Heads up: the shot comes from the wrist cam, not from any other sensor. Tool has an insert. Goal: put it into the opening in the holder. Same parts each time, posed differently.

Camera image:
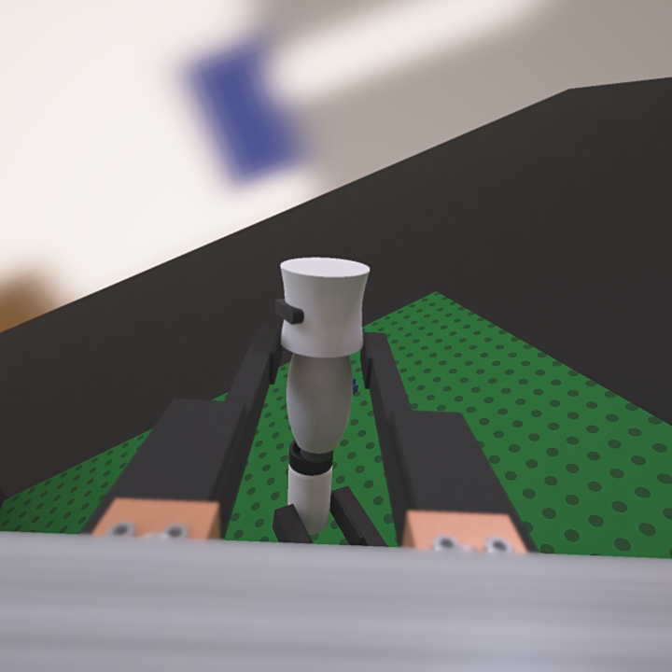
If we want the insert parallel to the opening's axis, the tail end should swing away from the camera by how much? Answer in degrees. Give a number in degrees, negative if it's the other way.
+1
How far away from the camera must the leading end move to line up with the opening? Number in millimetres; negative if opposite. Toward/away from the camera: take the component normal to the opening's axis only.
+3.7
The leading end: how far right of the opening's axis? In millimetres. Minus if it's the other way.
+2.5
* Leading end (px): [317, 452]
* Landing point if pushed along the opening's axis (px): [317, 453]

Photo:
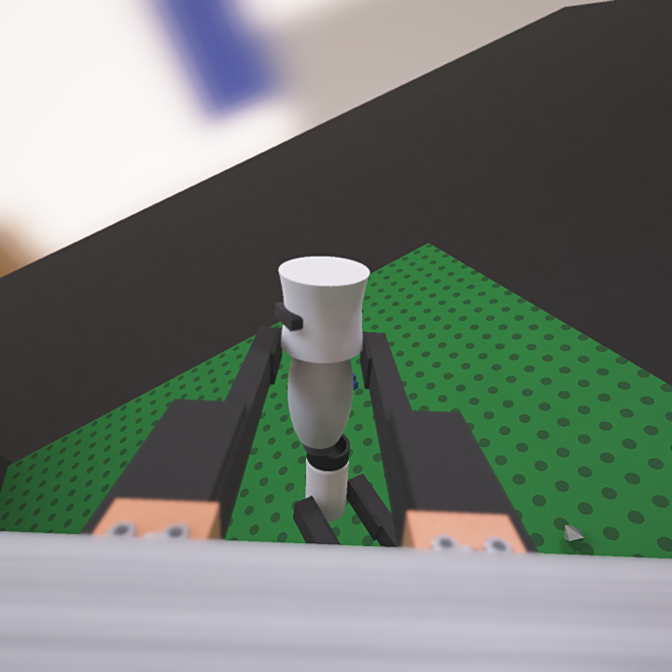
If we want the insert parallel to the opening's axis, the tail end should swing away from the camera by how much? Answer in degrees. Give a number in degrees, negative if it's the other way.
0
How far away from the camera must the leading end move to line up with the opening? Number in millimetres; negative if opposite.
+2.2
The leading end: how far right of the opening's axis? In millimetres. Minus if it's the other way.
-4.2
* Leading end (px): [318, 445]
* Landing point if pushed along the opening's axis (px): [318, 446]

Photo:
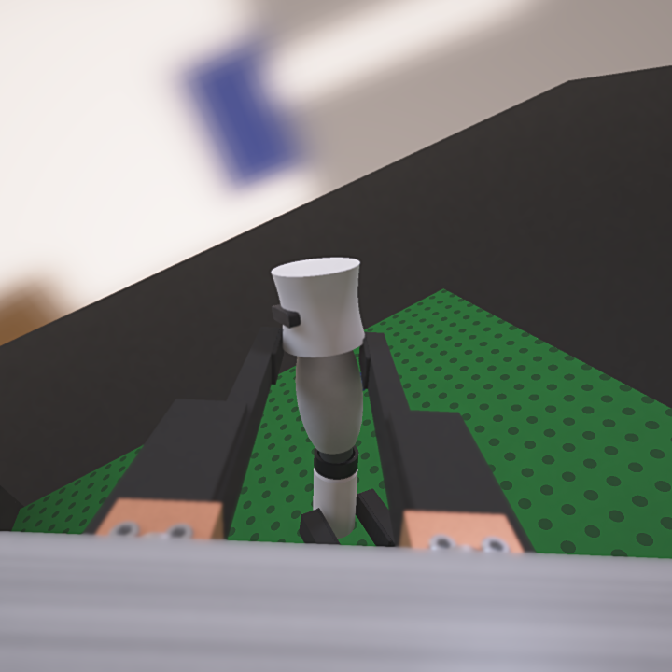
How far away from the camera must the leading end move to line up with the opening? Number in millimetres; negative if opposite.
+2.8
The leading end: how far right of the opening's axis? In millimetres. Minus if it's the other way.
+0.1
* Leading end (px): [336, 453]
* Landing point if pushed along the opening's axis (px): [336, 455]

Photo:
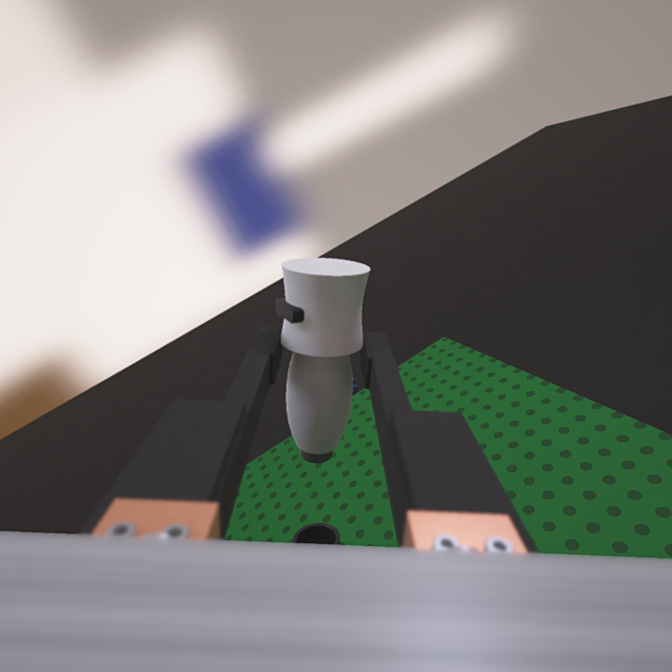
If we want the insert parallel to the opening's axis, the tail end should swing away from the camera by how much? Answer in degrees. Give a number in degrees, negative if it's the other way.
+8
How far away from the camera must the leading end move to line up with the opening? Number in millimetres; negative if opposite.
-14.0
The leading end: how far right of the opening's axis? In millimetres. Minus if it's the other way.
+3.0
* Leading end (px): [316, 453]
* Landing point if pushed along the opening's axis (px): [321, 516]
